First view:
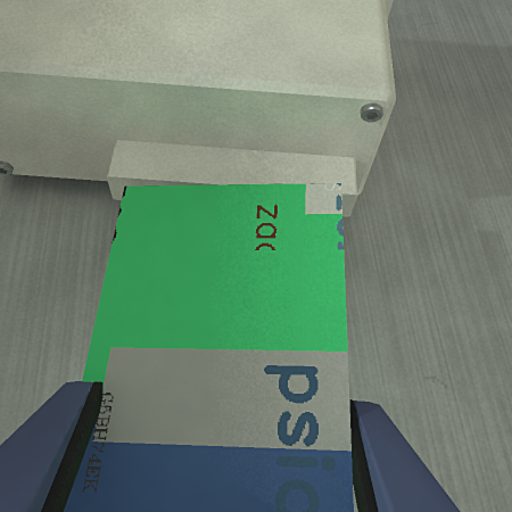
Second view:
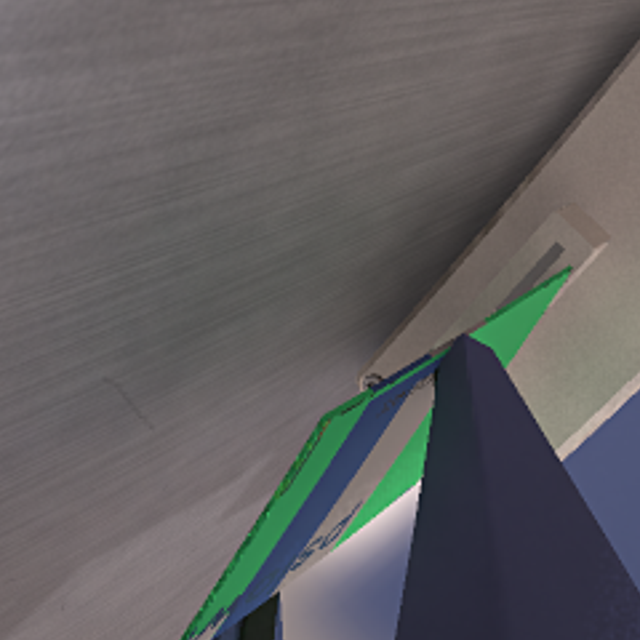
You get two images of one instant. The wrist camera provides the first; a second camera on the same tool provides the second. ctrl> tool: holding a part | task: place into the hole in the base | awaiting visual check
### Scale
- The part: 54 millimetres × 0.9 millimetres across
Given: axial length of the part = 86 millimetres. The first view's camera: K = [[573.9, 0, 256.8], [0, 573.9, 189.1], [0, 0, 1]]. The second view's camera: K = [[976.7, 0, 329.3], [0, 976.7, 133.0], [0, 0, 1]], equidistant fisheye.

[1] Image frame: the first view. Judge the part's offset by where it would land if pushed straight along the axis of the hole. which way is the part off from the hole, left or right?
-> left

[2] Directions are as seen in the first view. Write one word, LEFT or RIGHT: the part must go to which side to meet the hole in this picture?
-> RIGHT

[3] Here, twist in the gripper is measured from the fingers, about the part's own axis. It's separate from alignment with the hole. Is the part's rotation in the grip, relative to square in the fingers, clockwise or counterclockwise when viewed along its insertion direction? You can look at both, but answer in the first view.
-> Counterclockwise

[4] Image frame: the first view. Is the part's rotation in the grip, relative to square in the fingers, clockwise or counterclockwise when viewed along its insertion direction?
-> Counterclockwise

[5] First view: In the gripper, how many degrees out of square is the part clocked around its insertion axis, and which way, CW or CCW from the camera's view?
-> 10° CCW

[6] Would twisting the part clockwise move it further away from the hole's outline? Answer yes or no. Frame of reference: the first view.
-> No

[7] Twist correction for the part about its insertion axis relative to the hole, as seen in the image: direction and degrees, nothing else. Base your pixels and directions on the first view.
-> clockwise 9°

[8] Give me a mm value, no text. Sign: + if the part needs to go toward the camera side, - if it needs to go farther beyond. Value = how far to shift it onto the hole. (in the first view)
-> -8.5

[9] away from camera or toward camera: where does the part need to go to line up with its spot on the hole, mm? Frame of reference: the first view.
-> away from camera, 8.5 mm
